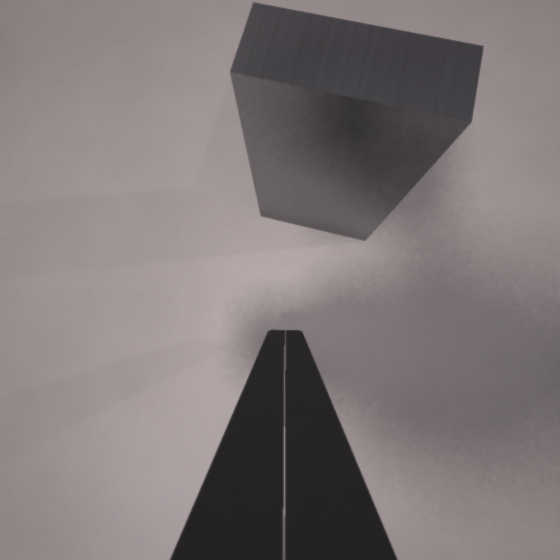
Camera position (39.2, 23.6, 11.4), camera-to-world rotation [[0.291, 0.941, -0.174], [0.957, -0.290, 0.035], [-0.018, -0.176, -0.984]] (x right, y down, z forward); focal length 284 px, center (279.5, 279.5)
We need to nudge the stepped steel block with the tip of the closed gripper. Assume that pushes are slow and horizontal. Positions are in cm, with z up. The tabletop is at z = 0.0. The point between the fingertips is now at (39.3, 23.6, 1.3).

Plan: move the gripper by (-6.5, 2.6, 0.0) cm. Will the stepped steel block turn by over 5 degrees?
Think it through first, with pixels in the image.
The push goes from (285, 334) to (300, 154).
In the image, it goes mostly up.
The center of mass is at (333, 145). Projected to the push's height, it's at (329, 162).
The push's line passes left of the center of mass.
Pushing up, left of the center of mass, turns it clockwise.
Answer: Yes

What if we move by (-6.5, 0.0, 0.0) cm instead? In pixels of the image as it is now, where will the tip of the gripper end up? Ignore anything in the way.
(235, 170)

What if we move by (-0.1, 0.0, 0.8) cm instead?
(284, 332)

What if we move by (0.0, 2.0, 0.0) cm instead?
(337, 317)
